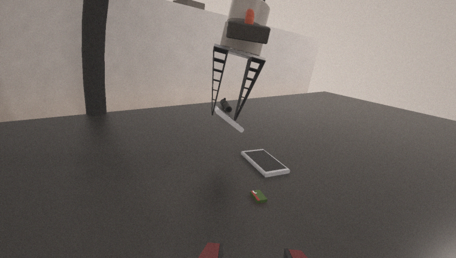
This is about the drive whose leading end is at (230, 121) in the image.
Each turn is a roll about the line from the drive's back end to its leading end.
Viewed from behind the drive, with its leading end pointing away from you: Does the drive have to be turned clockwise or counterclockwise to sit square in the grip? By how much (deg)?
Clockwise, 24 degrees
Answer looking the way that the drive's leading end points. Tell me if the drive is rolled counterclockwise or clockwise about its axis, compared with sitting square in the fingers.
Counterclockwise
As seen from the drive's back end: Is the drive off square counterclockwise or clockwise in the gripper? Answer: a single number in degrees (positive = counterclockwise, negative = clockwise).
+24
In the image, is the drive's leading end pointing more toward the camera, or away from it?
Toward
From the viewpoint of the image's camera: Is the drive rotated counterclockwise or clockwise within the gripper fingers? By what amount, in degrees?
Clockwise, 24 degrees
